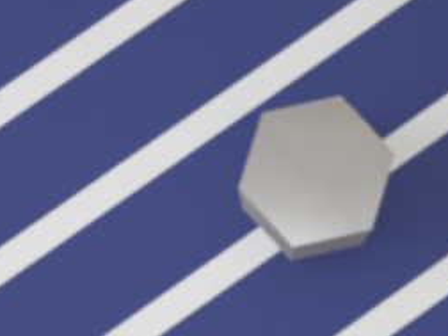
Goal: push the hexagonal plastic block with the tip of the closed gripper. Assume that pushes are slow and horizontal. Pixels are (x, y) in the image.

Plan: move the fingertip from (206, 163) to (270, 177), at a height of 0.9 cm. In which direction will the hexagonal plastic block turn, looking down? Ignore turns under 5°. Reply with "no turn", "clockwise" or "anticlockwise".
no turn

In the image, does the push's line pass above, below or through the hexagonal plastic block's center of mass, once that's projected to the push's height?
Through it
